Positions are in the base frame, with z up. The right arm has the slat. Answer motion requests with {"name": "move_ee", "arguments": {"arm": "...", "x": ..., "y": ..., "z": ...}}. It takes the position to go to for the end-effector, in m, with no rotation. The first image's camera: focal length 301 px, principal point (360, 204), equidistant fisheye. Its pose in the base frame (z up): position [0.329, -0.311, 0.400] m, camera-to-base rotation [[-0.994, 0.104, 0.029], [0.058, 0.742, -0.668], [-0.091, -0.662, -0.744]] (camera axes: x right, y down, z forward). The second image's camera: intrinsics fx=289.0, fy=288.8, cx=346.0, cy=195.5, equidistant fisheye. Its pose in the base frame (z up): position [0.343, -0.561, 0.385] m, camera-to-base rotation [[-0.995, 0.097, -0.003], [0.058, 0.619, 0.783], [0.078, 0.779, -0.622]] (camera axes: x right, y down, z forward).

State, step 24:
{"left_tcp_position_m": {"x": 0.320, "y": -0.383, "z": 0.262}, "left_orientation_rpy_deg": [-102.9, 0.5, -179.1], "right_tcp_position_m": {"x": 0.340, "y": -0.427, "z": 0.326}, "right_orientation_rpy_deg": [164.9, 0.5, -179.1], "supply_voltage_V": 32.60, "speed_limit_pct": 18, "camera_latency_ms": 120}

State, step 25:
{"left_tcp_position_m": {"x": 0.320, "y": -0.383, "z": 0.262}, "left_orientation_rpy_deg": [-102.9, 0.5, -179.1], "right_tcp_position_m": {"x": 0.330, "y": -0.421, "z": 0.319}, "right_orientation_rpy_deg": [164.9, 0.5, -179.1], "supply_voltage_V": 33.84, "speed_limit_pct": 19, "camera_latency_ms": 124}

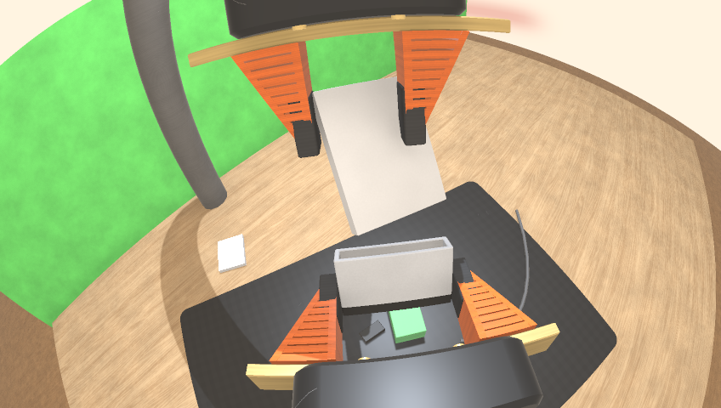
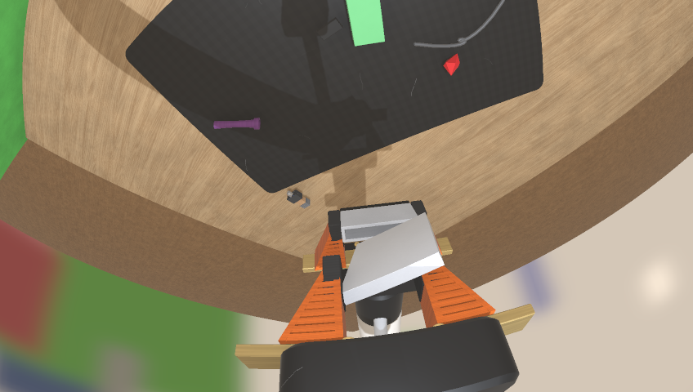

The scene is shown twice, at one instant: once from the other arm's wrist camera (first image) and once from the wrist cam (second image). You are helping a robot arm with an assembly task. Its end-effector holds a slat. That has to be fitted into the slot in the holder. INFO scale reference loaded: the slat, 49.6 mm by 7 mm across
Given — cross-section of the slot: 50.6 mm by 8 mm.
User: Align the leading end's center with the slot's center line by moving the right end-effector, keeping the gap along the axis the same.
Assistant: {"name": "move_ee", "arguments": {"arm": "right", "x": 0.336, "y": -0.417, "z": 0.322}}
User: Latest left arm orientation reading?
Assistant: [-102.9, 0.5, -179.1]
